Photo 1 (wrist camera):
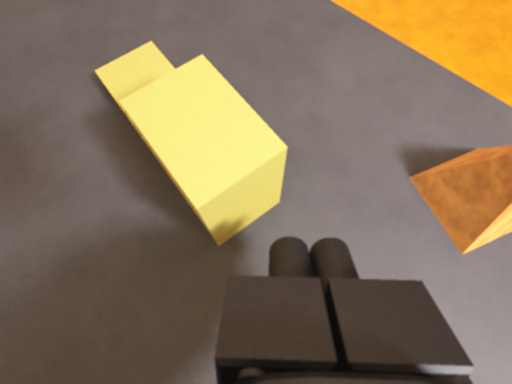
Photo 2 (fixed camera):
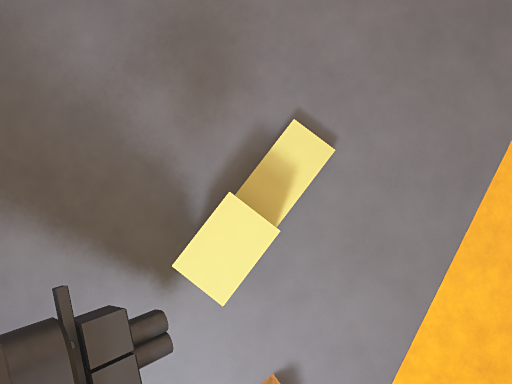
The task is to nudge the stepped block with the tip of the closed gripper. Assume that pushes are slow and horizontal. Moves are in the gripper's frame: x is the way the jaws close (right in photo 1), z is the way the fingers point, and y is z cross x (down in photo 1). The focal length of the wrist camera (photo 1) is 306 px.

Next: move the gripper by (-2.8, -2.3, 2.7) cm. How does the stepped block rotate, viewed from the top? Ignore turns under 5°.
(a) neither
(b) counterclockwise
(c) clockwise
a

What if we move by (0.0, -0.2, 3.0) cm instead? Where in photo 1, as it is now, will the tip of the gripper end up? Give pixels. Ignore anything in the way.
(300, 212)

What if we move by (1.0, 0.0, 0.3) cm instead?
(334, 257)

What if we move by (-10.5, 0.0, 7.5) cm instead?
(109, 170)

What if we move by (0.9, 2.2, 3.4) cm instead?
(313, 250)

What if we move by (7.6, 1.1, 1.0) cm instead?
(499, 271)
